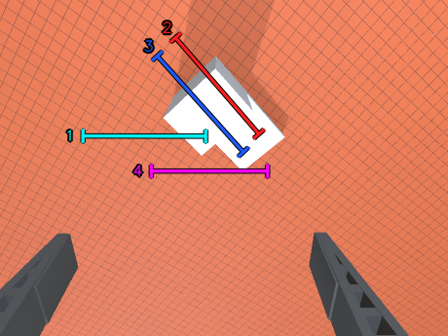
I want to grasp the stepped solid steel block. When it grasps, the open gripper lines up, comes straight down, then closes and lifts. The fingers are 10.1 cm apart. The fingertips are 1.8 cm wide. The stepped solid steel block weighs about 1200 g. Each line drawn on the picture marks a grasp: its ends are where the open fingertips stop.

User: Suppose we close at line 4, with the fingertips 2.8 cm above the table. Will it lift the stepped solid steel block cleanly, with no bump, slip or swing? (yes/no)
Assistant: no
